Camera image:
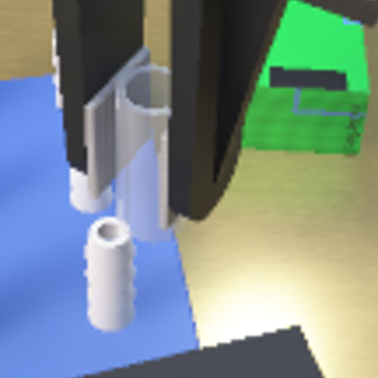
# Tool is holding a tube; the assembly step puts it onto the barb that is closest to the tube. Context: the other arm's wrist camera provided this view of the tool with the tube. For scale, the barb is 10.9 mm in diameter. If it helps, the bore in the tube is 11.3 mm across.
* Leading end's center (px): (152, 218)
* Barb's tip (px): (109, 231)
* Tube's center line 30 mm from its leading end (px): (153, 112)
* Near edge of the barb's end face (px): (109, 246)
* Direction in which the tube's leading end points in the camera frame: [0.01, 0.64, 0.76]
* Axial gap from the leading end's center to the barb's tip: 2.7 mm
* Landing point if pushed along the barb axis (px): (152, 226)
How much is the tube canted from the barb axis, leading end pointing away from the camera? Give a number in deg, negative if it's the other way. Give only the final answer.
0.0
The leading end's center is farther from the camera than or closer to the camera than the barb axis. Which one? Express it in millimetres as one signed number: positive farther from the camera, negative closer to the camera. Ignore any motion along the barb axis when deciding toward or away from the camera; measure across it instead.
+1.4
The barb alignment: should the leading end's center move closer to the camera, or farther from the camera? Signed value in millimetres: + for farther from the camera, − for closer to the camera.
-1.4
